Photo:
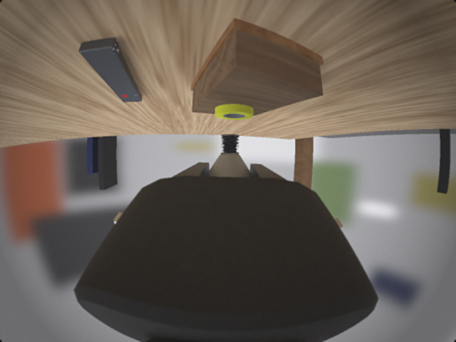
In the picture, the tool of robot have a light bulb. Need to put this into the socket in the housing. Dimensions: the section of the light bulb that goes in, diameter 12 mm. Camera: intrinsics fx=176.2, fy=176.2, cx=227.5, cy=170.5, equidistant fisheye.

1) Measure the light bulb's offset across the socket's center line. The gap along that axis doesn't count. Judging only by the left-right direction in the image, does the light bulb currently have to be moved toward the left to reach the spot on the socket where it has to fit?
No

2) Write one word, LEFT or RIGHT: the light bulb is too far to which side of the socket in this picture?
LEFT
